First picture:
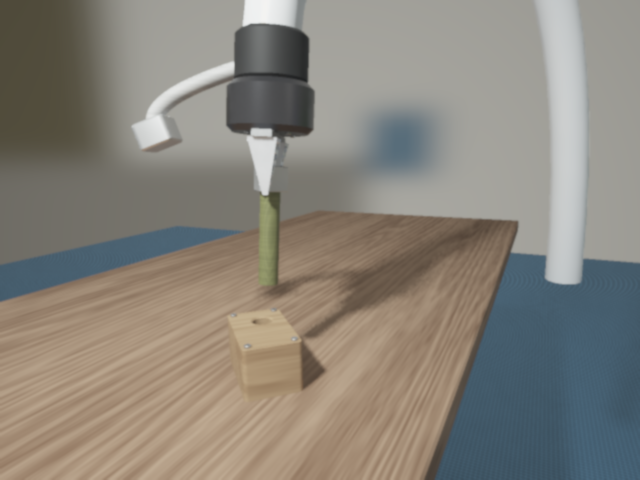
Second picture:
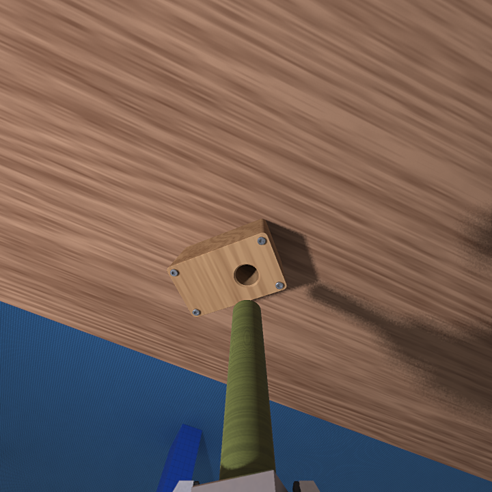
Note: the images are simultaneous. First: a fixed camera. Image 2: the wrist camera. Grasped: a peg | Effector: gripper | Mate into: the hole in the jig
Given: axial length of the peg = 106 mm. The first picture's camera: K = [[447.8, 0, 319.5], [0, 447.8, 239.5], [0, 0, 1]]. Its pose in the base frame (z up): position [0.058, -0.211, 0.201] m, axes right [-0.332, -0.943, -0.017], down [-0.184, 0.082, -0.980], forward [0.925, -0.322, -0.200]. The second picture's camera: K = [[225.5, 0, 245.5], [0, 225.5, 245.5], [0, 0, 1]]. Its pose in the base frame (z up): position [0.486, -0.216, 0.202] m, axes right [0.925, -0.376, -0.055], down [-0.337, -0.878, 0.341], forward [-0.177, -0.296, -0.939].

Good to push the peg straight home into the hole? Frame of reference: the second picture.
No. Tilt the peg's back end 3° left and 3° towards the camera, pivoting on its tip. Shift the peg 0.24 cm left and 0.68 cm towards the camera. Then push it straight in.
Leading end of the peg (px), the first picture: x=268, y=283
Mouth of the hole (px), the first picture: x=262, y=320
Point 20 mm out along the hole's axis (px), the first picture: x=261, y=299
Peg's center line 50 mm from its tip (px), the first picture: x=269, y=229
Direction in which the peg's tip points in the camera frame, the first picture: [-0.04, 0.99, 0.15]
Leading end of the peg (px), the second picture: x=246, y=311
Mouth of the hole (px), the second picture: x=246, y=275
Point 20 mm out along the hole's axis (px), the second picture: x=245, y=289
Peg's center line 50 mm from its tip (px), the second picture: x=247, y=386
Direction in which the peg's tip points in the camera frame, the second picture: [0.00, -0.39, 0.92]
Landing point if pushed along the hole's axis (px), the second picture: x=249, y=283
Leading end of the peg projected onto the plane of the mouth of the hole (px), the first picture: x=269, y=319
